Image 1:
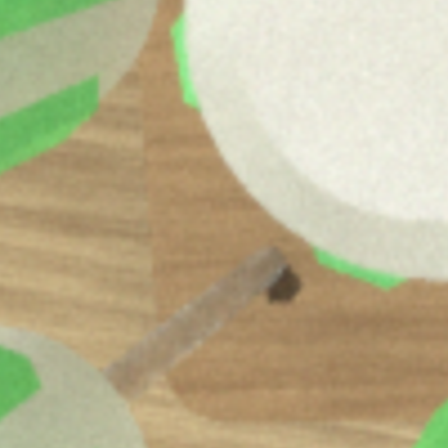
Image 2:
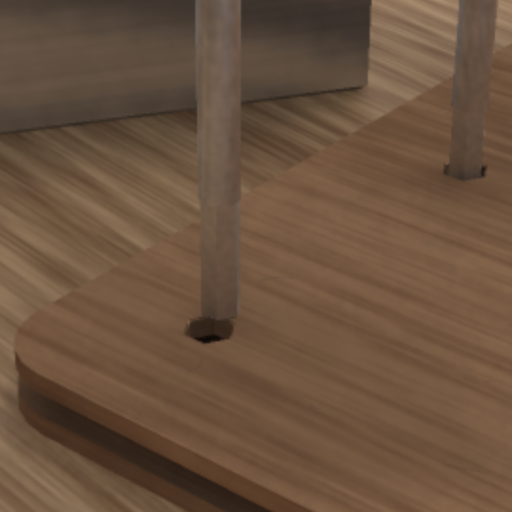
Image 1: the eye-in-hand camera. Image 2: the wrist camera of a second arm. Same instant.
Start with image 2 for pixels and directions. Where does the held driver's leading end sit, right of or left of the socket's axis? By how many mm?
right, 0.9 mm
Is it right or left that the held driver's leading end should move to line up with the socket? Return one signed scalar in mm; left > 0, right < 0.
0.9
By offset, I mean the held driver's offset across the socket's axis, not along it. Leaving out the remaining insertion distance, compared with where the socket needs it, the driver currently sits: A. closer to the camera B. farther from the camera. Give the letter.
B
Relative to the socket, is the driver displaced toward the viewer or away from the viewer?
Away from the viewer
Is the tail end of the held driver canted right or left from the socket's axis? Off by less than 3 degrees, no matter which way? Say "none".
none
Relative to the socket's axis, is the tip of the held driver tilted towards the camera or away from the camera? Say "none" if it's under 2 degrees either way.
none
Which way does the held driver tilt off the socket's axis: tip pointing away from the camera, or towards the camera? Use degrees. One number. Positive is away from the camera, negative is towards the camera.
-1
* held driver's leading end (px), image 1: (270, 262)
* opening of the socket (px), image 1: (280, 284)
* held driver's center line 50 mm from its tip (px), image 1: (88, 411)
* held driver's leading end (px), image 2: (220, 312)
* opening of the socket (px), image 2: (209, 328)
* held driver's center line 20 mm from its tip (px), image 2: (218, 71)
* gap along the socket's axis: 0.2 mm
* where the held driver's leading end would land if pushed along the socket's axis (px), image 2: (220, 314)
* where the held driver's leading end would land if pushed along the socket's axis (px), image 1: (271, 261)
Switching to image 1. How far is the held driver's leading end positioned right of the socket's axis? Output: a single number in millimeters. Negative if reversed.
-0.7
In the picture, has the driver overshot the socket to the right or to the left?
It has overshot to the left.
